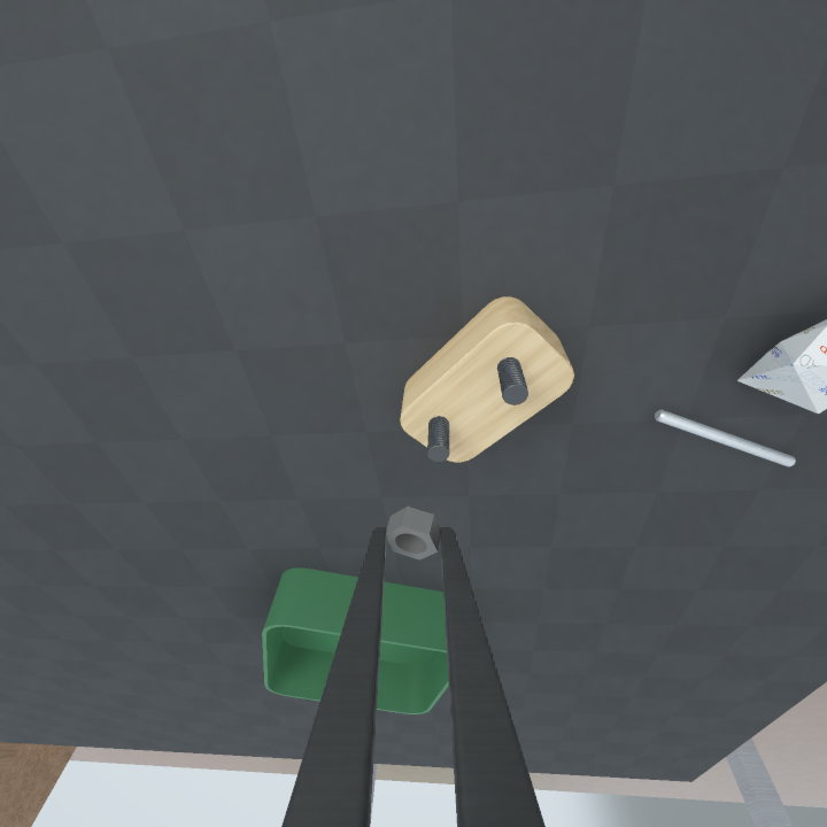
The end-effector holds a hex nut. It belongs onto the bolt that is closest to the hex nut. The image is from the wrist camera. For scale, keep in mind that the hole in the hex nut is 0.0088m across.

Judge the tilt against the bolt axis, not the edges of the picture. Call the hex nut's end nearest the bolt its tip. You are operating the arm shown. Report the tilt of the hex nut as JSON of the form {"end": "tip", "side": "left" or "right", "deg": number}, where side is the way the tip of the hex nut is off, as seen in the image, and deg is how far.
{"end": "tip", "side": "right", "deg": 9}
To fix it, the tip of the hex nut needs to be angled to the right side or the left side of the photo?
It needs to be angled to the left side.
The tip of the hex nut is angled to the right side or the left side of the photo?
It is angled to the right side.
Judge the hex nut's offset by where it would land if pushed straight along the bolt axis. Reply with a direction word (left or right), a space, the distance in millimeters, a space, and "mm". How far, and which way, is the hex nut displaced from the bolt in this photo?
left 6 mm
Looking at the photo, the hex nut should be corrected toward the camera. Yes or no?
No
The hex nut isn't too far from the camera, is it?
No, it isn't.
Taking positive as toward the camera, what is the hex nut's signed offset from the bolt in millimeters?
+4 mm
